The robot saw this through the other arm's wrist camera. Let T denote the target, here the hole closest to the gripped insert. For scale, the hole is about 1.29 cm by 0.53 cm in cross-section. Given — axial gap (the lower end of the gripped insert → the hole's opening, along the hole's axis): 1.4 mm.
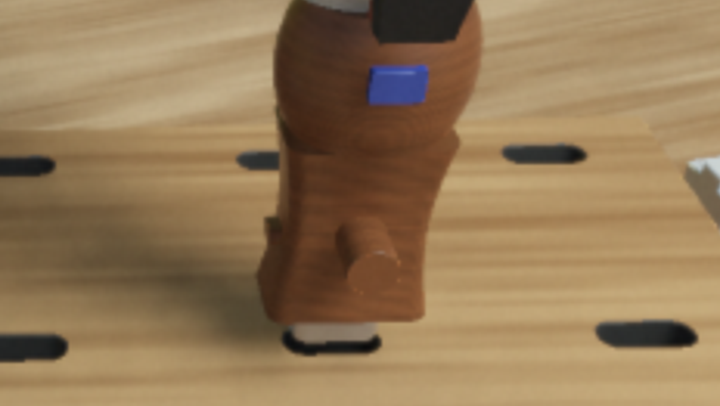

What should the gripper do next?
It's lined up and straight, so slide it straight in.

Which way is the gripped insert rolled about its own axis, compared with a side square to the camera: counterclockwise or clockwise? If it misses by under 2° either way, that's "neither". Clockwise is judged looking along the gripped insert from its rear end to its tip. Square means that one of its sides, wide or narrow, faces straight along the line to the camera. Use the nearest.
counterclockwise
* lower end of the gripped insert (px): (332, 332)
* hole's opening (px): (331, 340)
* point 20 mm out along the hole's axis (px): (350, 220)
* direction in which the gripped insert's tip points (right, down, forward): [0.03, 0.79, 0.61]
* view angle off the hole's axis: 50°
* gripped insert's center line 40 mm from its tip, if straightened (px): (373, 72)
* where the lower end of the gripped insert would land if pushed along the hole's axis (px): (331, 340)
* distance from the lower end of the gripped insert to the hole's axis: 0.00 cm
